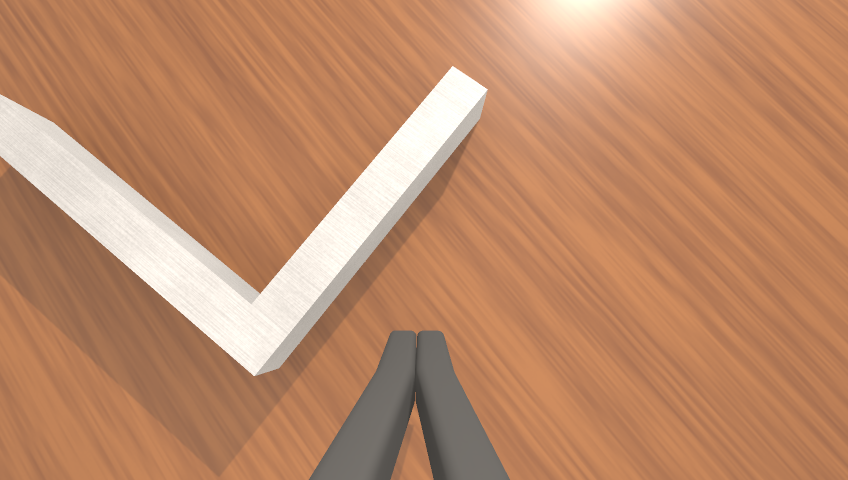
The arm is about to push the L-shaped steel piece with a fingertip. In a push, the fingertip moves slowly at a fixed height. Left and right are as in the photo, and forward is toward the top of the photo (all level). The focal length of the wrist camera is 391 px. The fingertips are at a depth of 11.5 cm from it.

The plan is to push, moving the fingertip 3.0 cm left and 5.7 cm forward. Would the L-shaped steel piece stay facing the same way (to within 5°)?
No

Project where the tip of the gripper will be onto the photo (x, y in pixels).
[326, 166]

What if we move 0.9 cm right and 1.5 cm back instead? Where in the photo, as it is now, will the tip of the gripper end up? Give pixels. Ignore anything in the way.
[449, 403]

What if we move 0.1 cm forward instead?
[416, 344]

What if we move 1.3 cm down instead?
[417, 346]
